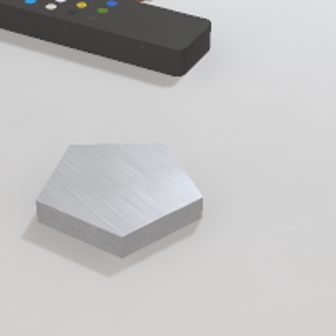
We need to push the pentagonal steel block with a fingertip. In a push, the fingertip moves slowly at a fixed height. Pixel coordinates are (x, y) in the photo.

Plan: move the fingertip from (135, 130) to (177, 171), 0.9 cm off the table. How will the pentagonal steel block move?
It slides, and turns clockwise by about 35° (seen from above).
